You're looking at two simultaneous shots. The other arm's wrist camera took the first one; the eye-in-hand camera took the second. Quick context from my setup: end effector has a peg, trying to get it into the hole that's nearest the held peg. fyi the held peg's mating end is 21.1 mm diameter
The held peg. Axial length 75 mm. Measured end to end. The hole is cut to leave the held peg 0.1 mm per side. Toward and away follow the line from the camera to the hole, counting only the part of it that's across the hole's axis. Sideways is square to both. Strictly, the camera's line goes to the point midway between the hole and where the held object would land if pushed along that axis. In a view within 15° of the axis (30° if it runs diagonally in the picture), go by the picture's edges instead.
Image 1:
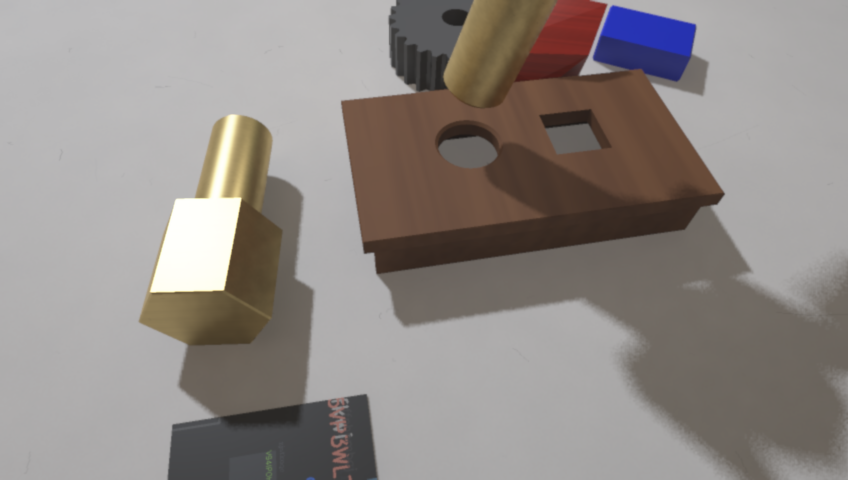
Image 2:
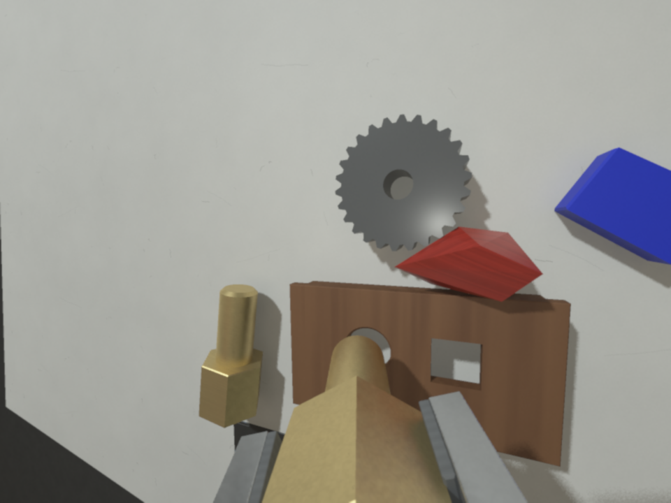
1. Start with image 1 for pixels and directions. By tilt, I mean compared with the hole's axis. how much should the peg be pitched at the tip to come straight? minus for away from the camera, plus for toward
-3.5°
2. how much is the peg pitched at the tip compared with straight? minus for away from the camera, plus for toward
+3.5°
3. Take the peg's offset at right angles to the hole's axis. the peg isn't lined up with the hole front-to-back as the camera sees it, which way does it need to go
forward, toward the camera
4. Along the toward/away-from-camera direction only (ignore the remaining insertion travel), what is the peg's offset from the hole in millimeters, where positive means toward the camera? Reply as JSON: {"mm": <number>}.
{"mm": -5.1}
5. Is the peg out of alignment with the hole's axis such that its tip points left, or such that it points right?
left
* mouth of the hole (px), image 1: [468, 143]
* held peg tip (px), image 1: [472, 90]
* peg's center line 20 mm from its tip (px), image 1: [497, 36]
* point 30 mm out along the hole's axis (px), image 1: [478, 70]
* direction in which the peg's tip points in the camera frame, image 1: [-0.29, 0.58, 0.76]
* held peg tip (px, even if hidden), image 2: [357, 358]
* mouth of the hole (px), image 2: [367, 351]
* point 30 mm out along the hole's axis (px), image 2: [347, 384]
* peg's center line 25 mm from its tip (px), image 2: [357, 396]
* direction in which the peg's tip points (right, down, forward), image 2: [0.08, -0.12, 0.99]
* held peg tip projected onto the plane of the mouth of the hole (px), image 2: [368, 340]
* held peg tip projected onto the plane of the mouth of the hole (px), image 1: [467, 132]
